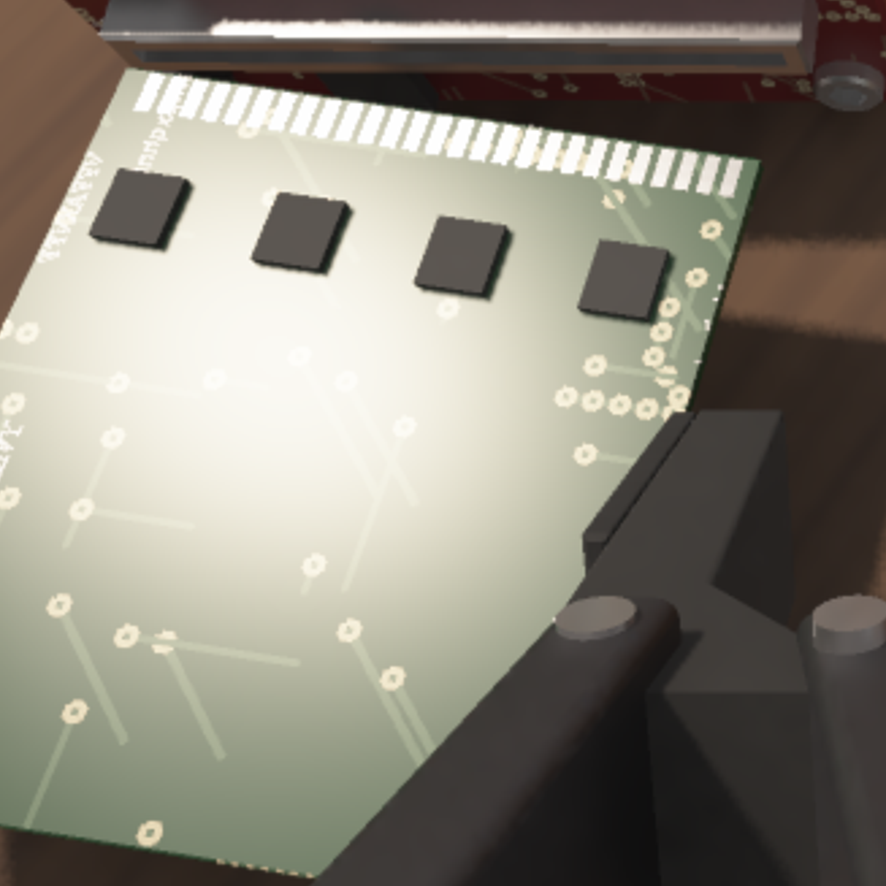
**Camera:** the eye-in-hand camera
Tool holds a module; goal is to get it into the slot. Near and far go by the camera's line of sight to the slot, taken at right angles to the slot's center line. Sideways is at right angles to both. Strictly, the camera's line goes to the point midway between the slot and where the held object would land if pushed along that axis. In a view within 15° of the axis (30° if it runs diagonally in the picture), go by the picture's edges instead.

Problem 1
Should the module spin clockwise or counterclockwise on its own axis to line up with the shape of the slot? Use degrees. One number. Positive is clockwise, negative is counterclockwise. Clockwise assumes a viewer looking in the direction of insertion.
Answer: 0
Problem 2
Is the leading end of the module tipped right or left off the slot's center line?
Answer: Right
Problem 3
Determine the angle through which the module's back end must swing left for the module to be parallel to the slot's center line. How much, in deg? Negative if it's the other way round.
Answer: -8
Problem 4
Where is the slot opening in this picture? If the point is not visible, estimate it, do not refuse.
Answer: (462, 57)
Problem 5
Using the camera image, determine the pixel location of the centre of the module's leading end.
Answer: (445, 116)
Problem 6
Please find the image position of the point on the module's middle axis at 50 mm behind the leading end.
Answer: (224, 685)
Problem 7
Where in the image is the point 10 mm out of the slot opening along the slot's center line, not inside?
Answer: (443, 156)
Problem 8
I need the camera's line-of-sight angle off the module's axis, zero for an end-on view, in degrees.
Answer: 68°
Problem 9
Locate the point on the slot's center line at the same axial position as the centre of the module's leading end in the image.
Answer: (449, 123)
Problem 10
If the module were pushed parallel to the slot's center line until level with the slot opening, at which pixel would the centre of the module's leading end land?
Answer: (458, 51)
